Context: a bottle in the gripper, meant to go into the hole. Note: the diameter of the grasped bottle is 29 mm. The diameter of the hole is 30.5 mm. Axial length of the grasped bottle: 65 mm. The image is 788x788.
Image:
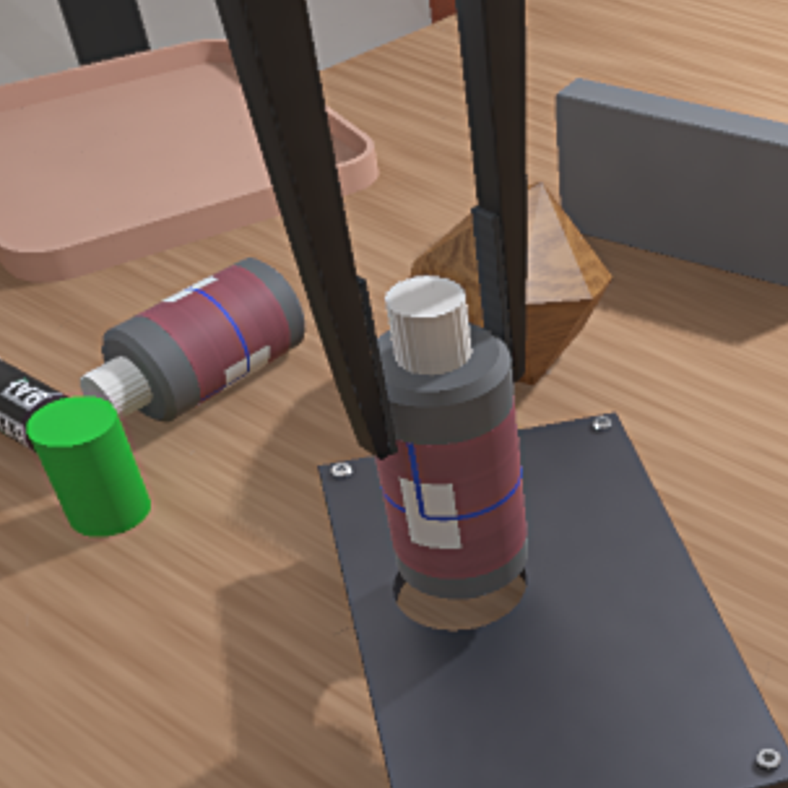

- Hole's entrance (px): (460, 582)
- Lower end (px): (463, 560)
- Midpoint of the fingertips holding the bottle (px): (445, 413)
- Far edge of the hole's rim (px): (454, 539)
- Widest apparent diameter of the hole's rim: 134 px
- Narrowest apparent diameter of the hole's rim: 90 px
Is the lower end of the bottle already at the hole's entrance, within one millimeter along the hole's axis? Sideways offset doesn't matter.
No
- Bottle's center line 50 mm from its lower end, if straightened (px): (435, 367)
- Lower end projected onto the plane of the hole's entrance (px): (468, 589)
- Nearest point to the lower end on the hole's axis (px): (455, 554)
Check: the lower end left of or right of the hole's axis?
Right
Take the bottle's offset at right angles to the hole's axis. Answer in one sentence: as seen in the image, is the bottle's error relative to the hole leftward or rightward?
Its error is rightward.
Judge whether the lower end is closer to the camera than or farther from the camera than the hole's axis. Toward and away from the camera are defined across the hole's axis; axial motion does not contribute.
Closer
